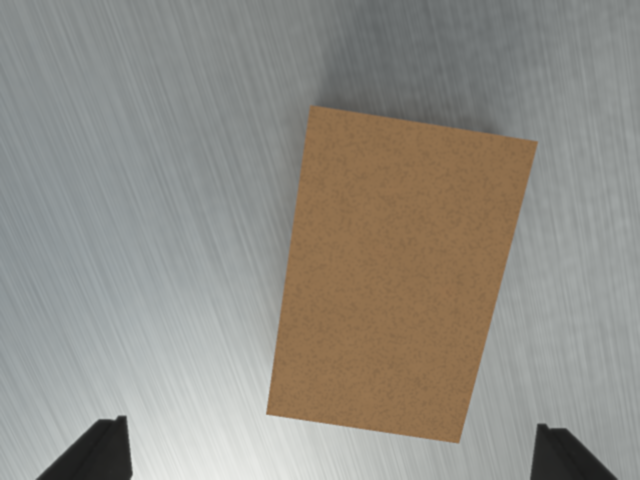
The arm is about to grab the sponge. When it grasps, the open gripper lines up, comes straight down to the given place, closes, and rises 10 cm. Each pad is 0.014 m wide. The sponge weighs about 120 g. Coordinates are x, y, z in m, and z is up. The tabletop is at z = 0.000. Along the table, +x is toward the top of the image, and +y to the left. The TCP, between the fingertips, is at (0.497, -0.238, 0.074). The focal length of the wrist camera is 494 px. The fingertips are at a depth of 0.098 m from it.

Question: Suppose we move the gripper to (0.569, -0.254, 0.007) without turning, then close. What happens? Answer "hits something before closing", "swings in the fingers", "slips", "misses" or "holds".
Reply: slips

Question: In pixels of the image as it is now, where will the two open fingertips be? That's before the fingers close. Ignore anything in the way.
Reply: (250, 87) and (523, 88)

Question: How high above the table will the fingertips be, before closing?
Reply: 0.007 m

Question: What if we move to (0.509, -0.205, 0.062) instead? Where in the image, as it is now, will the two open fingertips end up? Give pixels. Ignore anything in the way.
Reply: (0, 358) and (362, 364)

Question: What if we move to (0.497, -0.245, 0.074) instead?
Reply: (164, 446) and (569, 454)
